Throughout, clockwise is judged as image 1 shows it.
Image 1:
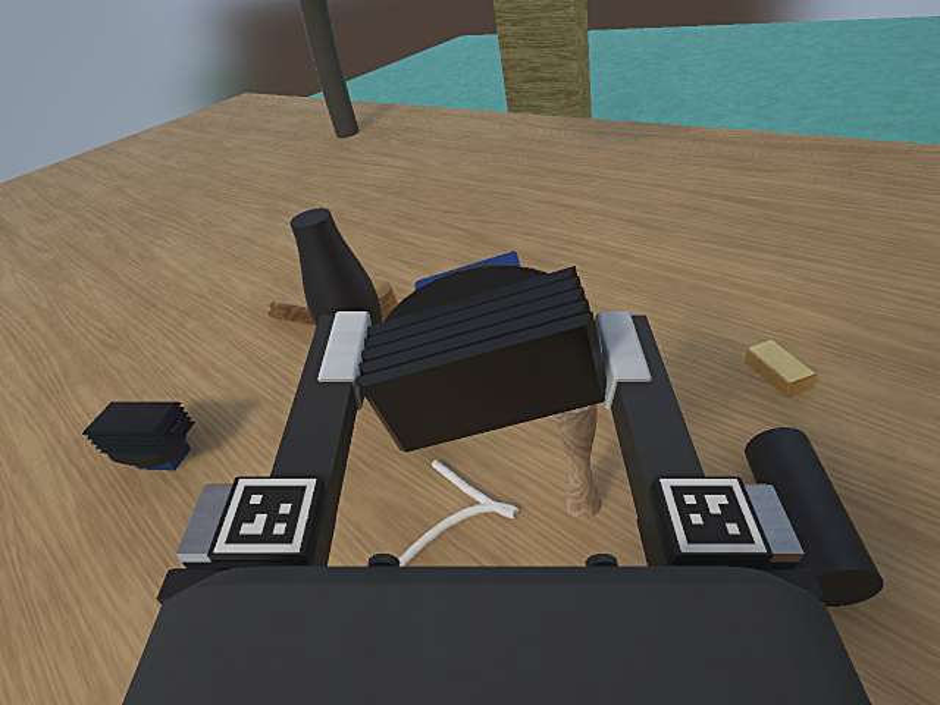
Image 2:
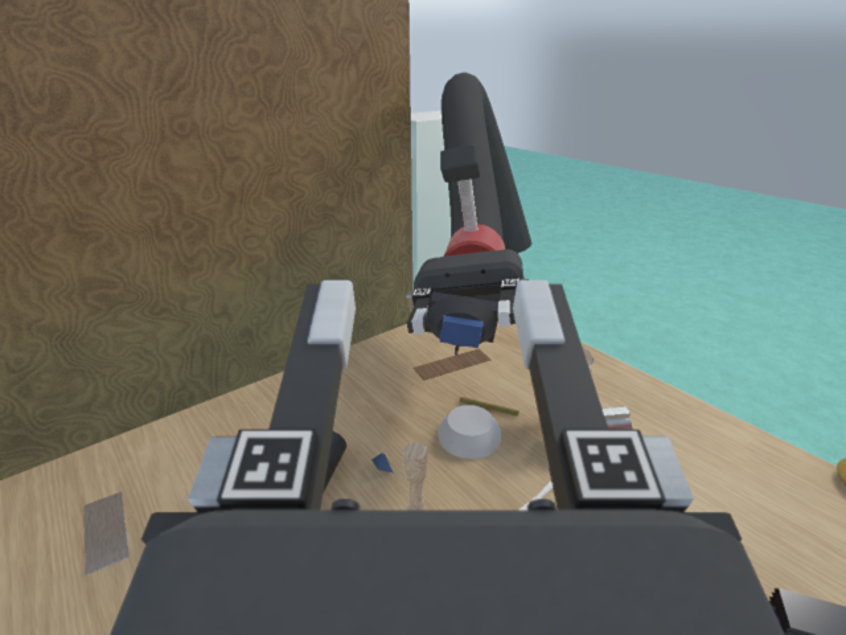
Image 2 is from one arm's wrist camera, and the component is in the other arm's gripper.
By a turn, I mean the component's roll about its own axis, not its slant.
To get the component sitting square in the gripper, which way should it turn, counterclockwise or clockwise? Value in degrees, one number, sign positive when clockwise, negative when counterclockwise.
18
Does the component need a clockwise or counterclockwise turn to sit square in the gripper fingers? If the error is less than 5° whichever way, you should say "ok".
Clockwise
